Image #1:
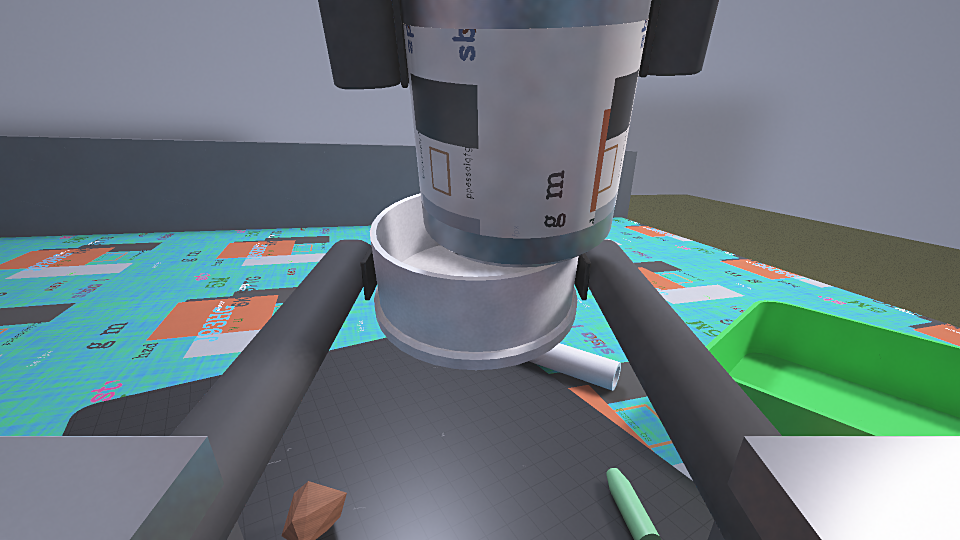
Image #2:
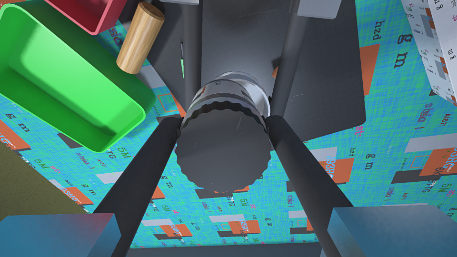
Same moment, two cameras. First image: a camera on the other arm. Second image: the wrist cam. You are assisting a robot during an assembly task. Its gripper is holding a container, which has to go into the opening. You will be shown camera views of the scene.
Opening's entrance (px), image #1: (475, 223)
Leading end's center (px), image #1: (515, 221)
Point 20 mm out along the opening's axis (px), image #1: (475, 143)
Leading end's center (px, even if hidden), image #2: (222, 109)
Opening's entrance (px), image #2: (235, 113)
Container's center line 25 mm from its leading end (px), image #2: (223, 121)
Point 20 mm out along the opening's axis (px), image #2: (236, 124)
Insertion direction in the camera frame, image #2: [0.00, -0.43, 0.90]
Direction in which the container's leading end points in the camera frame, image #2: [-0.02, -0.40, 0.92]
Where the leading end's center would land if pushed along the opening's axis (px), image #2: (222, 108)
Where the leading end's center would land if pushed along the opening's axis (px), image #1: (515, 230)
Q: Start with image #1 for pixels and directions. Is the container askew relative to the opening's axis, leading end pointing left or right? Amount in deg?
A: 1.2° right
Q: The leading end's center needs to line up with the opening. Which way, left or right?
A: Left
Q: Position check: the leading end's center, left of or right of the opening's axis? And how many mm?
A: 10 mm right
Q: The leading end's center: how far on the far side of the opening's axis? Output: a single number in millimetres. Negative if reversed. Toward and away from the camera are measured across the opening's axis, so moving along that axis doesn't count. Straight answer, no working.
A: -3
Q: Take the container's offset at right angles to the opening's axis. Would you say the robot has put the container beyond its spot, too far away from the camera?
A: No
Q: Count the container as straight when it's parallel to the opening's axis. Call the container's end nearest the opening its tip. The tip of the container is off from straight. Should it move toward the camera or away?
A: toward
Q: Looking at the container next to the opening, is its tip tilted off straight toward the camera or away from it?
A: Its tip is tilted off away from the camera.
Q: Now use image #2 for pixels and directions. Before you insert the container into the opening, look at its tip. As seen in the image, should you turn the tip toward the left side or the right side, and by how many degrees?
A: The right side, 1.5 degrees
